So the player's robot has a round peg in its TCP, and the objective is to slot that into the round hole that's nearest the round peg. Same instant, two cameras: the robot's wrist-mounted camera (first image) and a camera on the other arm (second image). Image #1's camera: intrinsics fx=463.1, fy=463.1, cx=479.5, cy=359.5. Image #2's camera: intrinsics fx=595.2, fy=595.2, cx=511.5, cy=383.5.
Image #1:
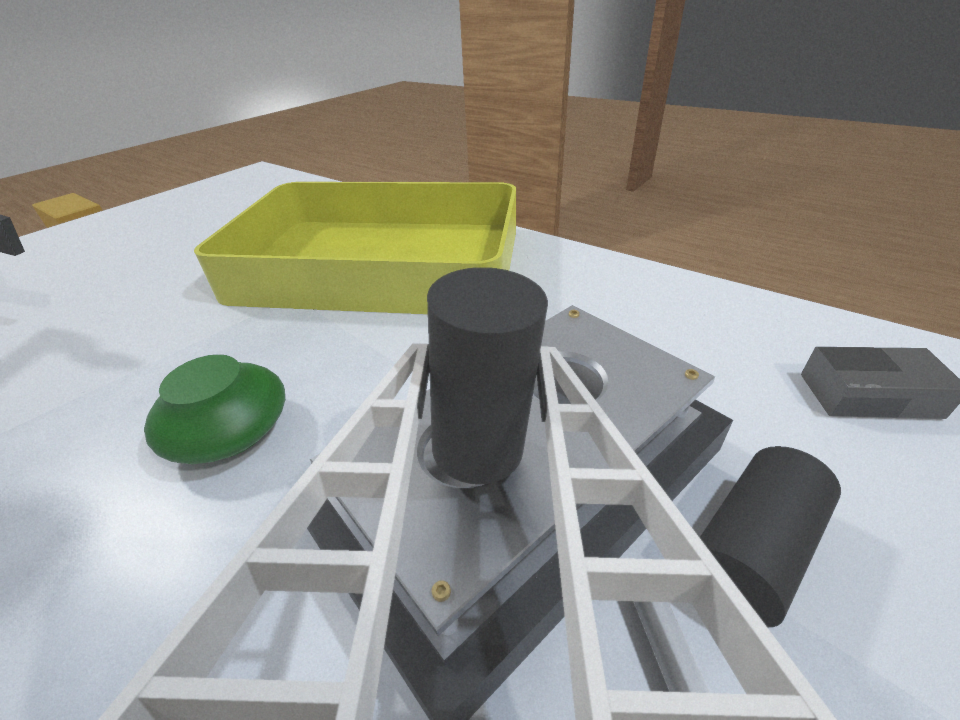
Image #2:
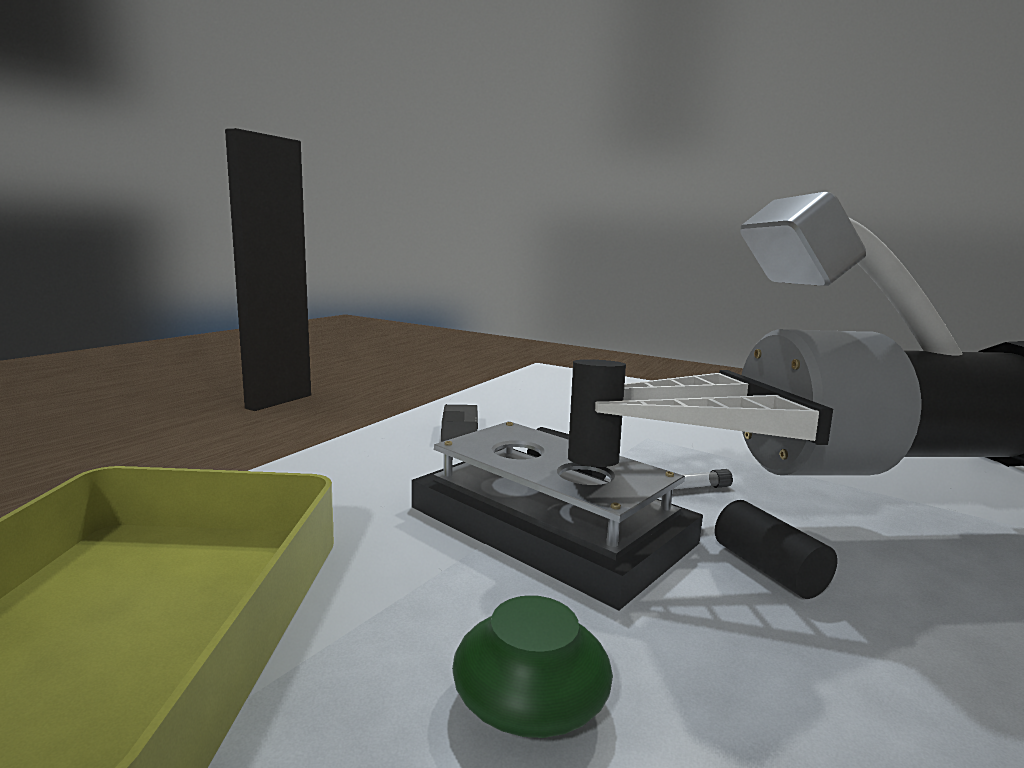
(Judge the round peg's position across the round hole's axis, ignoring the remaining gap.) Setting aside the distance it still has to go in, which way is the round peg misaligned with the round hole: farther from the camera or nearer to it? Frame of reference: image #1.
Nearer

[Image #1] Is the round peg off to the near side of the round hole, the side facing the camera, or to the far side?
near

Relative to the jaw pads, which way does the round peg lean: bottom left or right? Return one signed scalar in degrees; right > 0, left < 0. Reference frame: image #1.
-2

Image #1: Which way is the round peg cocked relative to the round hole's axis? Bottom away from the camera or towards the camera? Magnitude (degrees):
Away, 1 degree
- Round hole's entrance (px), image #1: [465, 446]
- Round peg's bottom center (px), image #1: [477, 445]
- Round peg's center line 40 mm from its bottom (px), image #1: [485, 327]
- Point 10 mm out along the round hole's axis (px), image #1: [463, 423]
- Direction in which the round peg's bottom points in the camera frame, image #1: [-0.05, 0.76, 0.64]
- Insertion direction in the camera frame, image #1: [0.04, 0.77, 0.64]
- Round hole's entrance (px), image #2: [585, 472]
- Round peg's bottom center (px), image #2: [593, 459]
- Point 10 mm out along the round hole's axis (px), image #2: [587, 453]
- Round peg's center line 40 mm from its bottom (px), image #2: [598, 378]
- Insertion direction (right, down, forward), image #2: [-0.04, 0.97, 0.25]
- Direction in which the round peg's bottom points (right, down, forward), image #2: [-0.04, 0.99, 0.16]
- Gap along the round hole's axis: 5.5 mm
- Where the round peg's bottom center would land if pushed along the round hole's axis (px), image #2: [592, 469]
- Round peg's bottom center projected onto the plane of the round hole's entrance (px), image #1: [478, 458]
